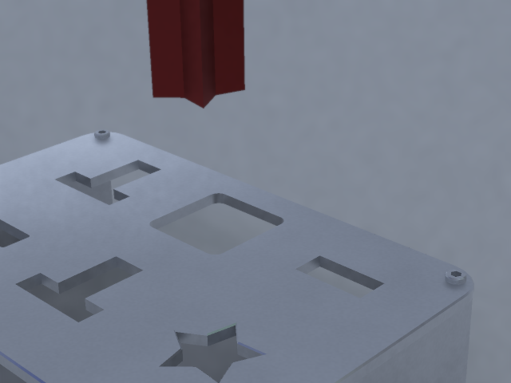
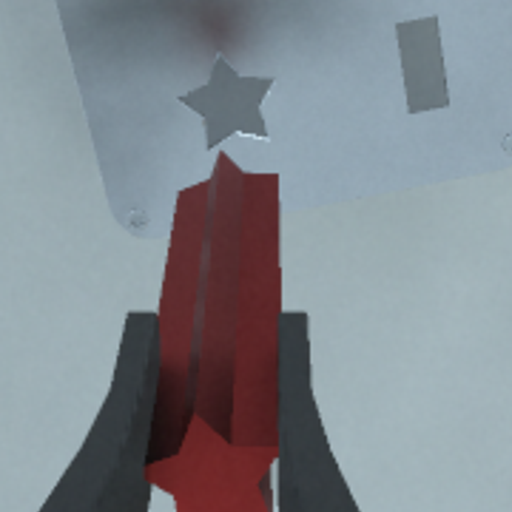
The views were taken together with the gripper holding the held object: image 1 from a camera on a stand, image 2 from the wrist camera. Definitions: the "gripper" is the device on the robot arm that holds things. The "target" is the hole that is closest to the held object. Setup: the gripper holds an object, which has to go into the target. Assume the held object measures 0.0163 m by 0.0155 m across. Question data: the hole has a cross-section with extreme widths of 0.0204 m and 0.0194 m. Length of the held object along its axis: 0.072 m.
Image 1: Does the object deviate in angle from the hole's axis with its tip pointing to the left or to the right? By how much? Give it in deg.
0°

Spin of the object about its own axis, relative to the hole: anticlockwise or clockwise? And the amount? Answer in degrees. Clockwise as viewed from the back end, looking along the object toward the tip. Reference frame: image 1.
0°

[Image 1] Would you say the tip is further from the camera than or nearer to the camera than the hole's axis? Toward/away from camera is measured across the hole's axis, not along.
Nearer

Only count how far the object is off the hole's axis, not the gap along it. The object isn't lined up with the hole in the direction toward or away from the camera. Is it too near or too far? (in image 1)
Too near

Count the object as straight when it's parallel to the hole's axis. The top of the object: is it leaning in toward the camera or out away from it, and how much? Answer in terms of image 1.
In toward the camera, 6 degrees

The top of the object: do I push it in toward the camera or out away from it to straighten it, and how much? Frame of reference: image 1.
Out away from the camera, 6 degrees
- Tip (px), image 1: (197, 87)
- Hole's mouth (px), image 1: (210, 350)
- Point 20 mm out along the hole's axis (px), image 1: (206, 263)
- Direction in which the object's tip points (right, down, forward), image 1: [0.01, 0.86, 0.51]
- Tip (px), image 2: (231, 197)
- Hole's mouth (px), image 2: (229, 104)
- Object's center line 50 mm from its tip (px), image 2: (220, 367)
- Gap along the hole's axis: 56.4 mm
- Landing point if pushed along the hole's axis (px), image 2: (227, 106)
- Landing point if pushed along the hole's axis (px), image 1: (209, 352)

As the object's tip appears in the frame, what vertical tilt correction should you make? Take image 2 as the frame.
Tip tilted down

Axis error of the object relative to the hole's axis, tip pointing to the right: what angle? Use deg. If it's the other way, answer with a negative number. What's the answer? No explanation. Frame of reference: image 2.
3
